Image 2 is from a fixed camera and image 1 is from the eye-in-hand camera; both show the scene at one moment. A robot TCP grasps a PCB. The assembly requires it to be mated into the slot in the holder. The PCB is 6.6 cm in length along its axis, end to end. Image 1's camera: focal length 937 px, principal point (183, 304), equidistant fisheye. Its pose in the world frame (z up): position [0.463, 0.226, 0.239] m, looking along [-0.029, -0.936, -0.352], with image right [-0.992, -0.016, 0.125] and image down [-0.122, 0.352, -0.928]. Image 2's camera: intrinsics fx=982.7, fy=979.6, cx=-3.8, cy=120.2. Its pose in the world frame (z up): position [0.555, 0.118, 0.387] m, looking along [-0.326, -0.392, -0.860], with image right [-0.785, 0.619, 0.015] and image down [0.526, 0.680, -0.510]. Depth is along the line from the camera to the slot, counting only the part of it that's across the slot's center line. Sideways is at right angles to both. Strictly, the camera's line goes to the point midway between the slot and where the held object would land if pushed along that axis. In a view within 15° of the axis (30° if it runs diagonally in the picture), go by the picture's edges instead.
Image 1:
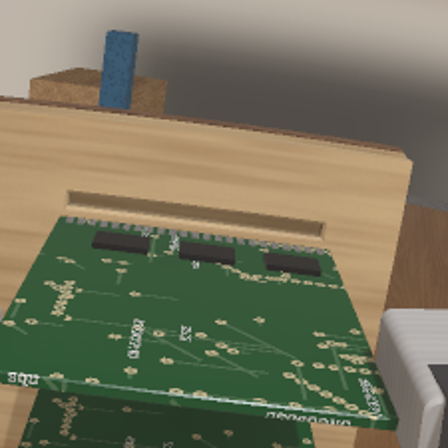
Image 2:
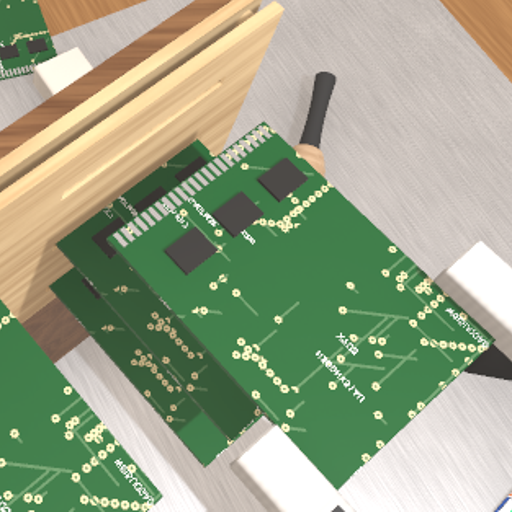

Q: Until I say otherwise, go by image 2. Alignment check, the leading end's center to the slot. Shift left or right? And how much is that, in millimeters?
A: 0 mm

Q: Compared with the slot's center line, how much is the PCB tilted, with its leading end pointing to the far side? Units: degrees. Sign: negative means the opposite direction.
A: 0

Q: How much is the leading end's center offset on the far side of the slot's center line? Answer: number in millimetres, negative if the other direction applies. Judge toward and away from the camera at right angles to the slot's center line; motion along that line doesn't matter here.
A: 0

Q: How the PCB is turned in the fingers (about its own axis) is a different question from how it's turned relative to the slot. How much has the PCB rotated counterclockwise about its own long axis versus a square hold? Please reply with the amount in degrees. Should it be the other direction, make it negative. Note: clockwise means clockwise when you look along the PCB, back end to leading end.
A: -6

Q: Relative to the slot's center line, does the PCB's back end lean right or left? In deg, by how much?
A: 0°

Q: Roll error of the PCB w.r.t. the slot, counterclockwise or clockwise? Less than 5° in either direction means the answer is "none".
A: none

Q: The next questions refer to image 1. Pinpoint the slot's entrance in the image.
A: (195, 215)

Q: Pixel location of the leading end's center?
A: (194, 236)

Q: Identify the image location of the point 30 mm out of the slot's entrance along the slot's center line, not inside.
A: (195, 264)

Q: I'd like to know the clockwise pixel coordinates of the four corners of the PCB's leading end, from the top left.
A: (63, 215), (326, 249), (325, 257), (62, 224)

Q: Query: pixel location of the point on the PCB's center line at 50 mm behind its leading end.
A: (190, 347)

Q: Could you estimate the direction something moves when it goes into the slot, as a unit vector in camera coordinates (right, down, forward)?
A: [0.02, -0.35, 0.94]

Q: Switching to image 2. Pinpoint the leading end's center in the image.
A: (187, 178)

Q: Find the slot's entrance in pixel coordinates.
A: (146, 136)

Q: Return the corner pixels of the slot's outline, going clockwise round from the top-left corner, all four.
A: (64, 192), (223, 78), (221, 84), (63, 197)

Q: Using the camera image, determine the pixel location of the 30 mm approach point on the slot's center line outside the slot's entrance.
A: (240, 231)

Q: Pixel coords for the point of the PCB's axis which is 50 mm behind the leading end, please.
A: (357, 352)

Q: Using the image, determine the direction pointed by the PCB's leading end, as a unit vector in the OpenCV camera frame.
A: [-0.61, -0.68, 0.40]

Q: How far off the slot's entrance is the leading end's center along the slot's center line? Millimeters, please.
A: 14 mm

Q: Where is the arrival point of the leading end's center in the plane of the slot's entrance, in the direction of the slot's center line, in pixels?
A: (145, 136)

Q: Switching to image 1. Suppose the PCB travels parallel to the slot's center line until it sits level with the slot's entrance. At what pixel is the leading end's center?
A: (195, 215)
